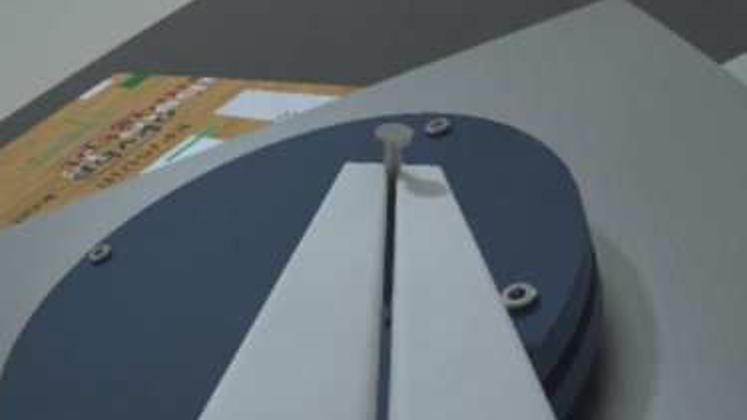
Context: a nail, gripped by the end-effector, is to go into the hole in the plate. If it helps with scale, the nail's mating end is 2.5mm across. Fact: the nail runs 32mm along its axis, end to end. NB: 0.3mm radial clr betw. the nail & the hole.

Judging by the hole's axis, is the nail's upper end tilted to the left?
No

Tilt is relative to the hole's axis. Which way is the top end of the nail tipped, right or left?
It's tipped right.

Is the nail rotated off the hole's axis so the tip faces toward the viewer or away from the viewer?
Away

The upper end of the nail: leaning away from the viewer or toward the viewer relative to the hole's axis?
Toward

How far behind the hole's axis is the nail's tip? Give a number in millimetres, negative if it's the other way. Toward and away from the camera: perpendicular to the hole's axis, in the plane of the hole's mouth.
0.0

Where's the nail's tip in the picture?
(386, 306)

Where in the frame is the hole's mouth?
(393, 321)

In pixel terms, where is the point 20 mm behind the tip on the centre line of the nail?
(391, 203)

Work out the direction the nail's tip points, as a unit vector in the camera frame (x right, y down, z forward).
[-0.01, 0.87, 0.50]

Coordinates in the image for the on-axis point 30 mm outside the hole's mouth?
(329, 171)

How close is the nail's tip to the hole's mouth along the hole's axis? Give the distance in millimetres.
3.4 mm

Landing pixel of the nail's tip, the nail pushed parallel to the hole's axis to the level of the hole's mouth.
(393, 321)

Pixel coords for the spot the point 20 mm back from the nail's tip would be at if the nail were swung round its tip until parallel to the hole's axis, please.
(344, 207)

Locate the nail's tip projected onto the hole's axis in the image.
(387, 306)
